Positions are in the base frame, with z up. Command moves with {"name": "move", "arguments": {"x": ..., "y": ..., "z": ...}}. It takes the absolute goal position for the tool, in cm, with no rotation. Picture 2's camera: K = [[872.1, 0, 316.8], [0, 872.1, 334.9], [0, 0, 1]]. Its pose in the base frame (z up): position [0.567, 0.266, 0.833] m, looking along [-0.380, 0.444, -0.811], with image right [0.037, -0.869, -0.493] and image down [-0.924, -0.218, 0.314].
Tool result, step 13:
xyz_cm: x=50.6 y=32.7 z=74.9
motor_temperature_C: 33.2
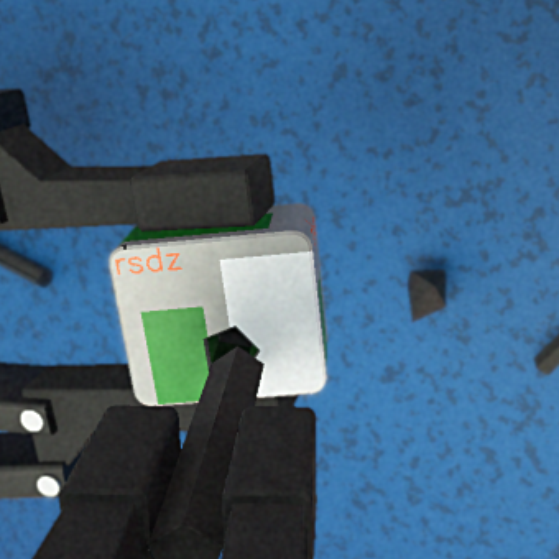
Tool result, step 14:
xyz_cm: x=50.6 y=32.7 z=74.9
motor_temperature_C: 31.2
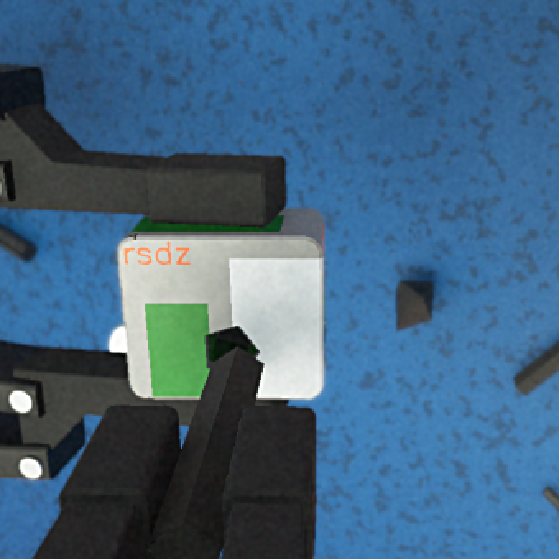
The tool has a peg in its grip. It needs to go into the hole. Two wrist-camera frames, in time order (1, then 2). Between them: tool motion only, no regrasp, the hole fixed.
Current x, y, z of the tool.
x=50.6 y=32.7 z=74.9
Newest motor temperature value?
31.2 C
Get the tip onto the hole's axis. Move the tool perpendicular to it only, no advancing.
{"name": "move", "arguments": {"x": 50.6, "y": 32.9, "z": 75.0}}
